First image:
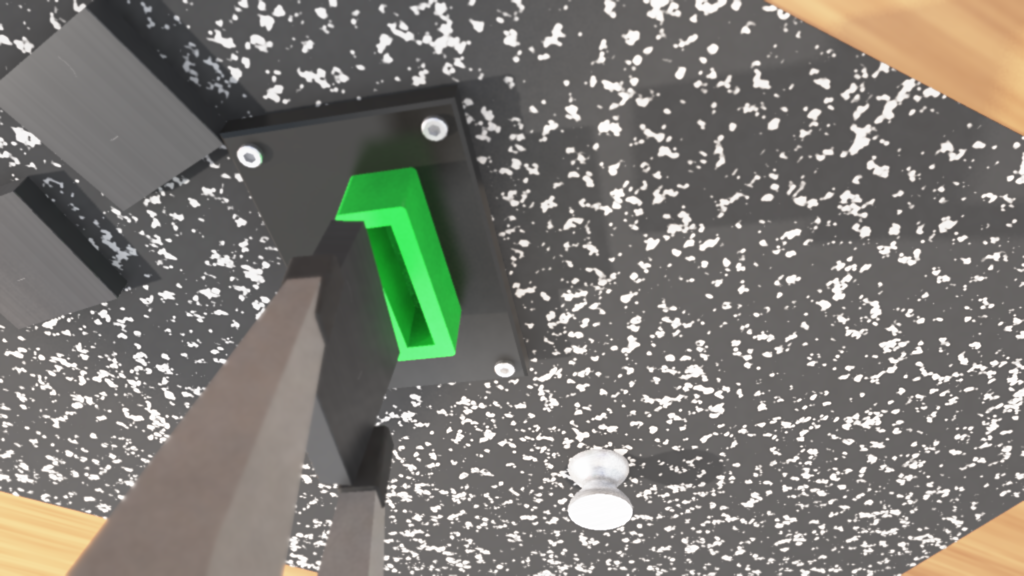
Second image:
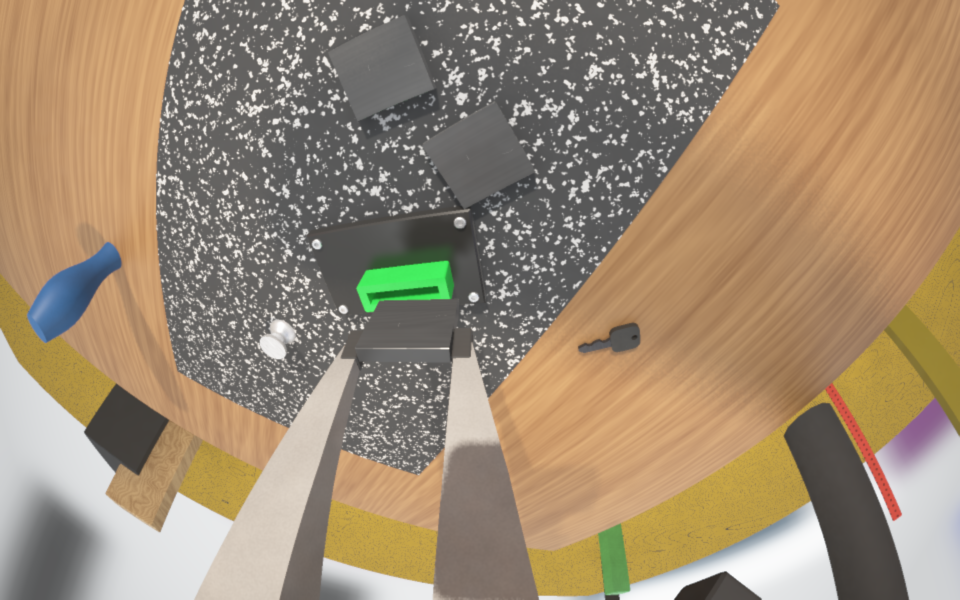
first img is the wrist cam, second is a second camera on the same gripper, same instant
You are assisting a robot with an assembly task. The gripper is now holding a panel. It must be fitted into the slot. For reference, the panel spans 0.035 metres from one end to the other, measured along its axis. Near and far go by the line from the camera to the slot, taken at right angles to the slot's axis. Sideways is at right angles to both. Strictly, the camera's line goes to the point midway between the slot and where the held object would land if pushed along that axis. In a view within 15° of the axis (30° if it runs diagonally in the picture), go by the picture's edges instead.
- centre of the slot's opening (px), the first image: (399, 290)
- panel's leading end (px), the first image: (368, 290)
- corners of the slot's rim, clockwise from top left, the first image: (359, 229), (391, 225), (435, 345), (407, 347)
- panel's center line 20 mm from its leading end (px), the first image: (338, 360)
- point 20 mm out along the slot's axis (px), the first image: (384, 354)
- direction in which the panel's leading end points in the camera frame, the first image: [0.14, -0.66, 0.74]
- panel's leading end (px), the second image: (418, 305)
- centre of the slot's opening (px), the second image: (402, 295)
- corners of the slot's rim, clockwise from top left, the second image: (366, 293), (437, 285), (440, 298), (370, 304)
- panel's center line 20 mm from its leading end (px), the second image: (409, 331)
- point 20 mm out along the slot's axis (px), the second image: (392, 322)
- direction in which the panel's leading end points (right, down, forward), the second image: [0.02, -0.51, 0.86]
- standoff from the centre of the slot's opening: 12 mm
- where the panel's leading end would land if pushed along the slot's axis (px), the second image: (423, 290)
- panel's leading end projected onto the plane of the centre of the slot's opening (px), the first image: (378, 255)

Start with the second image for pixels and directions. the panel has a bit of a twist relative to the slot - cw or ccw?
cw

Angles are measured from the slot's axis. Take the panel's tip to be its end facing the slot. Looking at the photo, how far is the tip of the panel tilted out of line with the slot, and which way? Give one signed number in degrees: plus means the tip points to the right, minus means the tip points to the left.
1.8°

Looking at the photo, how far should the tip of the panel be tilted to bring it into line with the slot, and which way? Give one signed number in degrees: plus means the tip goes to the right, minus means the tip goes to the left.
-1.8°

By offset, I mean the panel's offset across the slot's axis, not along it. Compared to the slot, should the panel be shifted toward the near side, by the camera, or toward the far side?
Toward the far side, 7 mm.

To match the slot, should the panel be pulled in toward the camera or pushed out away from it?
Pushed out

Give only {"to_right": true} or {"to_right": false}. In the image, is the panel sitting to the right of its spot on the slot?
{"to_right": true}

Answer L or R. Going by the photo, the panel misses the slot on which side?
R

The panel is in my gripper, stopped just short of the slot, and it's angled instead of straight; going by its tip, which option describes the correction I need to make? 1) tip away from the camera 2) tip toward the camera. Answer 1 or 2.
2

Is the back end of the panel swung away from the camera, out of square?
No
